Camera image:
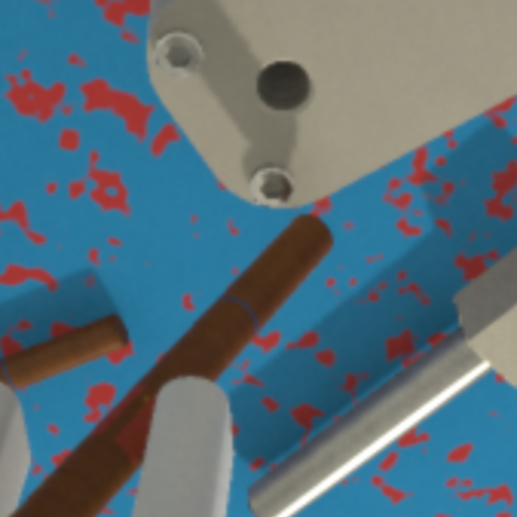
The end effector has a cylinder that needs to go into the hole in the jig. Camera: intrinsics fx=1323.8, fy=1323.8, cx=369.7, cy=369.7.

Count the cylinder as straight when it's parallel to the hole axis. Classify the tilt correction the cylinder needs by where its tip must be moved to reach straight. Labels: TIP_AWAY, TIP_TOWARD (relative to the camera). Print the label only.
TIP_TOWARD
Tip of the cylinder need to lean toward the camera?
Yes
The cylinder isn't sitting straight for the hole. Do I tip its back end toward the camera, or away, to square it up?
Away
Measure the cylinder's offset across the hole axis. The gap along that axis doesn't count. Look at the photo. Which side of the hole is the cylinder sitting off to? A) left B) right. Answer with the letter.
B
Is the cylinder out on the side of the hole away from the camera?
Yes
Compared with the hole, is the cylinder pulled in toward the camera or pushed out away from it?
Pushed out
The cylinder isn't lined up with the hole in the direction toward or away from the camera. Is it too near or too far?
Too far
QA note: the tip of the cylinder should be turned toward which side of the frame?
Left
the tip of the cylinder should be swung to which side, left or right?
left
